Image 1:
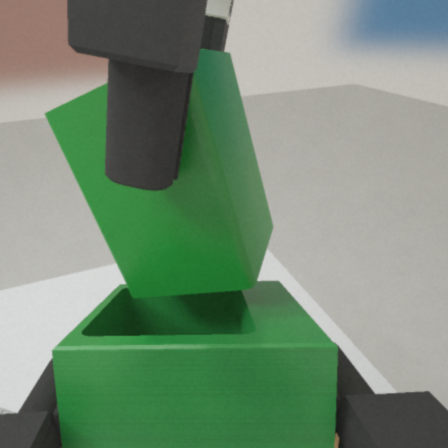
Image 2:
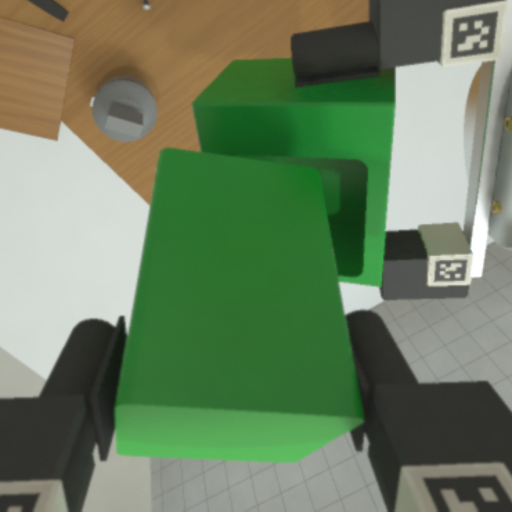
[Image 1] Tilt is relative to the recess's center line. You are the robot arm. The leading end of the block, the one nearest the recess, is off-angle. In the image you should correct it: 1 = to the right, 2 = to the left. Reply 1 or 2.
2
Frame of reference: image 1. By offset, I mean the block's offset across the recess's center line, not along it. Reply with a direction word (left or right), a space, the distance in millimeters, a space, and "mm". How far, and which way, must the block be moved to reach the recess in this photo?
left 13.1 mm
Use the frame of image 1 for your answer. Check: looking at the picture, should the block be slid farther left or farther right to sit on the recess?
Farther left
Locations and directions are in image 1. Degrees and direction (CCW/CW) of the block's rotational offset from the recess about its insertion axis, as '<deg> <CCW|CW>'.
21 CW
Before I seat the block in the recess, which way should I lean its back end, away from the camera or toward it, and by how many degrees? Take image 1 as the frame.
Away from the camera, by 14 degrees.
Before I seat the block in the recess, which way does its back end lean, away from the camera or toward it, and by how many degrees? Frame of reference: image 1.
Toward the camera, by 14 degrees.
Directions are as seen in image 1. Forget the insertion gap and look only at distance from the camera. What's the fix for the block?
Move it toward the camera.
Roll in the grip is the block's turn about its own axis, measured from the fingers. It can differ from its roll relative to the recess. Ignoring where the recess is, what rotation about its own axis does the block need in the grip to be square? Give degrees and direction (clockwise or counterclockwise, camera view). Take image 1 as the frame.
11° counterclockwise
